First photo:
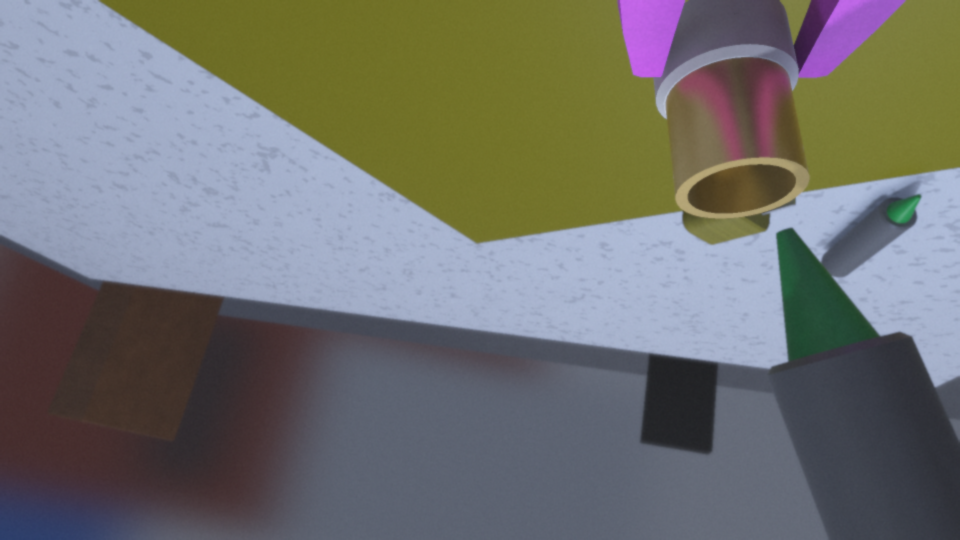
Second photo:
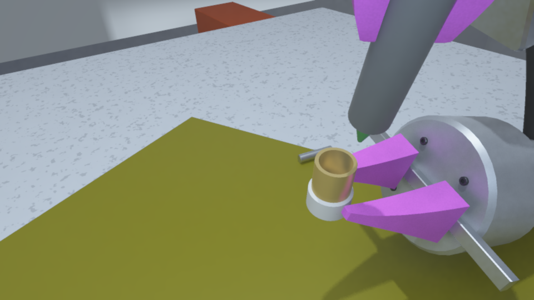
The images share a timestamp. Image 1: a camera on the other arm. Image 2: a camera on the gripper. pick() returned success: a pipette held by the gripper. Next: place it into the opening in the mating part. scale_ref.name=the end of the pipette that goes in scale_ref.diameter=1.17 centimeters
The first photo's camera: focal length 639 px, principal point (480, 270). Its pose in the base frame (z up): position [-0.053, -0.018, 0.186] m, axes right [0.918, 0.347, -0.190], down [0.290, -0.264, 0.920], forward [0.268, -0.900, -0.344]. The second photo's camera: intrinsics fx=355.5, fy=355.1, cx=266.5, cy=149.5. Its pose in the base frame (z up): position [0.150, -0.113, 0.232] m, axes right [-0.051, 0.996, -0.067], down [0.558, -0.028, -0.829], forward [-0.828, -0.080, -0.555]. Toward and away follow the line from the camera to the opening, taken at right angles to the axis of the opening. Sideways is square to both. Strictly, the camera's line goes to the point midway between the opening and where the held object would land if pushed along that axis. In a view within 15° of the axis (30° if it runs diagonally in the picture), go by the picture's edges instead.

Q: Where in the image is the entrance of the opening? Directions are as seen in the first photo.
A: (740, 190)

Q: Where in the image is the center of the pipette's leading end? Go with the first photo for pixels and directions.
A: (784, 230)

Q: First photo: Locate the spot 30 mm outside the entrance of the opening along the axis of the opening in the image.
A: (768, 372)

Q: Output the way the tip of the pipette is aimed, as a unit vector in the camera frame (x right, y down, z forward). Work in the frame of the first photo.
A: [-0.25, -0.93, 0.27]

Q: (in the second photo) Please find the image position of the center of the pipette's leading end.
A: (359, 140)

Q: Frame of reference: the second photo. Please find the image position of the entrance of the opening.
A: (336, 161)

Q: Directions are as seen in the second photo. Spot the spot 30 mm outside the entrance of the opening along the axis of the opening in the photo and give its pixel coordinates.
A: (346, 111)

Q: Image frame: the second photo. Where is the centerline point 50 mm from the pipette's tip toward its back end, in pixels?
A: (392, 61)

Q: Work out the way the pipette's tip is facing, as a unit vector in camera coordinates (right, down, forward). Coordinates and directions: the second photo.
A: [0.00, 0.51, 0.86]

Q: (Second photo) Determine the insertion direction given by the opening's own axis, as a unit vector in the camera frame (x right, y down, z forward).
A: [-0.01, 0.73, 0.68]

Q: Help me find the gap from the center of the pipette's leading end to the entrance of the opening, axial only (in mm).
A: 11.8 mm

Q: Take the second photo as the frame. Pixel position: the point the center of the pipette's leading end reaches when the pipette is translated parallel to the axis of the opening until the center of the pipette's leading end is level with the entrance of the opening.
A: (355, 158)

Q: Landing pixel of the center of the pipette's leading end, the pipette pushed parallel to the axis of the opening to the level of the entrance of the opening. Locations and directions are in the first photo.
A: (771, 159)

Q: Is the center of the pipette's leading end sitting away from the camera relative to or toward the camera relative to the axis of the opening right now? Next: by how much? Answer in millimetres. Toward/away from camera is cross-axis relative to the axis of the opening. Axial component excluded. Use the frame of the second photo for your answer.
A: away, 5.0 mm

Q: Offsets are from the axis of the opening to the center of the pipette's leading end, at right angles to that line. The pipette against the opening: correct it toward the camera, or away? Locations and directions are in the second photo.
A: toward the camera

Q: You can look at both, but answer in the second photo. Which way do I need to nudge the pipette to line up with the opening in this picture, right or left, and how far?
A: Left, 8.5 mm

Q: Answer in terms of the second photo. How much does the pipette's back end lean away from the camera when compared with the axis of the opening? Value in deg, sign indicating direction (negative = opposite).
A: -16

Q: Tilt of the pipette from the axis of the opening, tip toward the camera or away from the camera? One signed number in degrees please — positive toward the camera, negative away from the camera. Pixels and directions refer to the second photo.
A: -16

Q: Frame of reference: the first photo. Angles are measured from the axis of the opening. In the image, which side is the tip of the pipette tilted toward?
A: Left

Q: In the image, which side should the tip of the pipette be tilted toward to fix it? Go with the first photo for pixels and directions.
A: Right

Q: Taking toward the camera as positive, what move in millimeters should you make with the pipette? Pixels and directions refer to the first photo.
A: -8.4 mm
